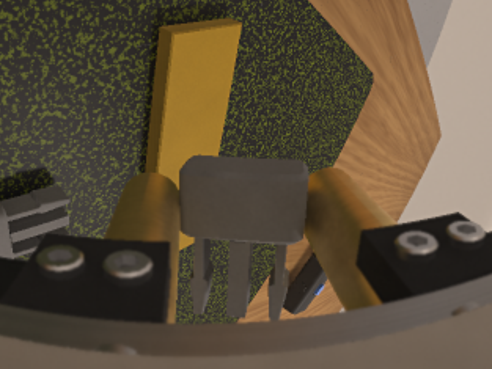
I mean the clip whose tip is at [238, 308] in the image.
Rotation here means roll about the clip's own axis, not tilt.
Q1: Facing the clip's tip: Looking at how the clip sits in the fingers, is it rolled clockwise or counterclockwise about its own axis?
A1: counterclockwise
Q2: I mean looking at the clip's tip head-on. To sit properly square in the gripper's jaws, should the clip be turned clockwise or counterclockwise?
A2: clockwise
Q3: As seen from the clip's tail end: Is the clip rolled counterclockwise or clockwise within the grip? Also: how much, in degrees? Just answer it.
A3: clockwise, 13.8°
